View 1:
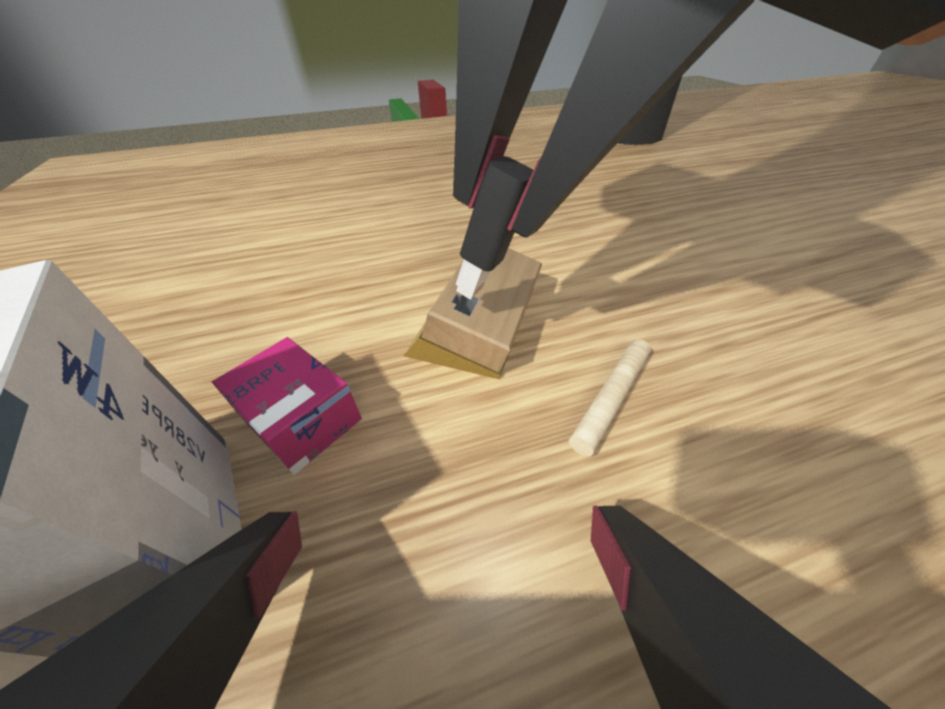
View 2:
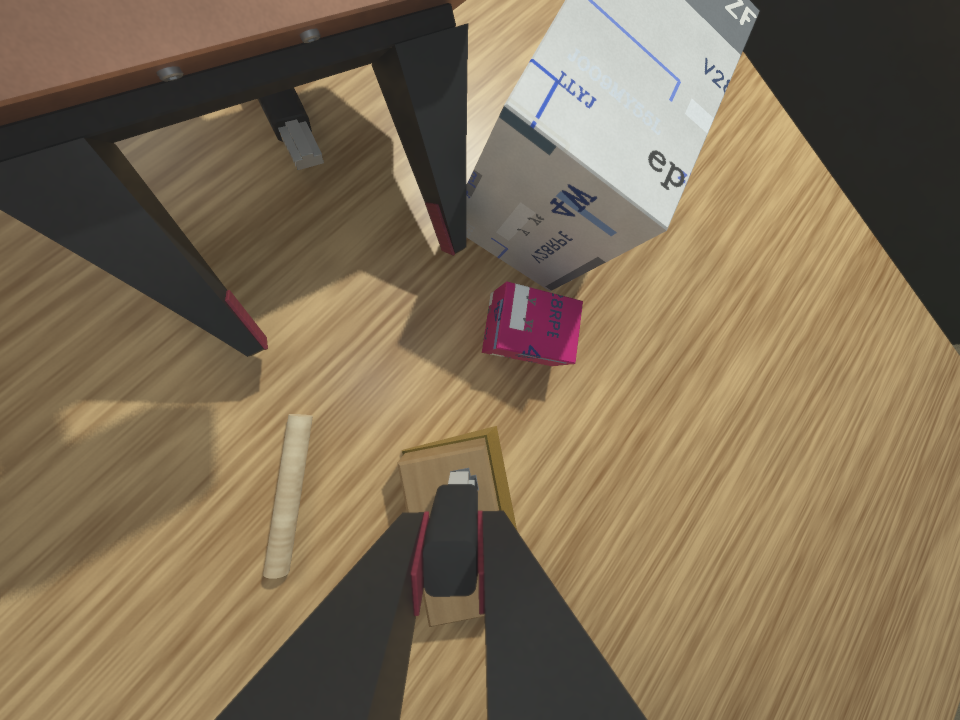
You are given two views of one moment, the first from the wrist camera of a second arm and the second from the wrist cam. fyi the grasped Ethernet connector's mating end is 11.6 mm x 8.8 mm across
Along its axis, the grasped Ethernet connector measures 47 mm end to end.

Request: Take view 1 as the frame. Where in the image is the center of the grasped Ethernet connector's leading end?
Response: (470, 289)

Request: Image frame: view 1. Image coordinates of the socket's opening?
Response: (466, 303)

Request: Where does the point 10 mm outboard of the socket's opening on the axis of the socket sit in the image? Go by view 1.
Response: (472, 286)

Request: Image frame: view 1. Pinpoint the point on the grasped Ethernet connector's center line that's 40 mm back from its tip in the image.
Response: (505, 191)

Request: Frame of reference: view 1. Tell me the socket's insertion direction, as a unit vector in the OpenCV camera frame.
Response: [-0.26, 0.60, 0.75]

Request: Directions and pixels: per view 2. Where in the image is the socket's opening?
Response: (462, 485)

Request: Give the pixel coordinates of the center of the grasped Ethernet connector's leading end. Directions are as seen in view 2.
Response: (459, 486)

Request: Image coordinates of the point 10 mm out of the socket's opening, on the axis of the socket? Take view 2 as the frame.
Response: (461, 494)

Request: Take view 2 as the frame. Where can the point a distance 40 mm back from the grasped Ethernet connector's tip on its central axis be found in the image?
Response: (452, 550)

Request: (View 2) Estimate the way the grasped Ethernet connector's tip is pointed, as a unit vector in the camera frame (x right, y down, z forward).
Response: [-0.01, -0.06, 1.00]

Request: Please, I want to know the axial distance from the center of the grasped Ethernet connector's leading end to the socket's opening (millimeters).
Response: 10.9 mm

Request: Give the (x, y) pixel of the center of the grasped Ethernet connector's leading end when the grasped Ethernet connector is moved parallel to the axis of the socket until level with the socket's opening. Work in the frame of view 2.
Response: (461, 477)

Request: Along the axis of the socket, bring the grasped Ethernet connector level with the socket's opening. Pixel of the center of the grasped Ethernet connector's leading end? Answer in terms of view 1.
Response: (463, 308)

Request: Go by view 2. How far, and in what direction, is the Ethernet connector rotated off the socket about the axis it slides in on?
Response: 10 degrees clockwise

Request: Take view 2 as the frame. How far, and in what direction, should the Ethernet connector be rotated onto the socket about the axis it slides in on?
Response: 10 degrees counterclockwise

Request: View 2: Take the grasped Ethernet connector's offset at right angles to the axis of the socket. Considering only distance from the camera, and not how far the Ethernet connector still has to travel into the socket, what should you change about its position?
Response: Move it farther from the camera

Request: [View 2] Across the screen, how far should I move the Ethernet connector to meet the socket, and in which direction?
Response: 1.0 mm to the right

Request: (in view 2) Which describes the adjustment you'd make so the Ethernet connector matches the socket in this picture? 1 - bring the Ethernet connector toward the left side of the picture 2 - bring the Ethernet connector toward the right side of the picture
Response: 2

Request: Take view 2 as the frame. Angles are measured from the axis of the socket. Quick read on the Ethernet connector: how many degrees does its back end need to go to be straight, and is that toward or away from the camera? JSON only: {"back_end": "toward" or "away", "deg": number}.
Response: {"back_end": "toward", "deg": 3}

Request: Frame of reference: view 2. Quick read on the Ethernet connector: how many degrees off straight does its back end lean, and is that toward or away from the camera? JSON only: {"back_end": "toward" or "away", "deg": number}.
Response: {"back_end": "away", "deg": 3}

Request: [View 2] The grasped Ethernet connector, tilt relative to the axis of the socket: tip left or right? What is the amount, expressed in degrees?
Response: left, 1°

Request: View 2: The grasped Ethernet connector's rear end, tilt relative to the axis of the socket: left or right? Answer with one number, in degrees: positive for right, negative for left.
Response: +1
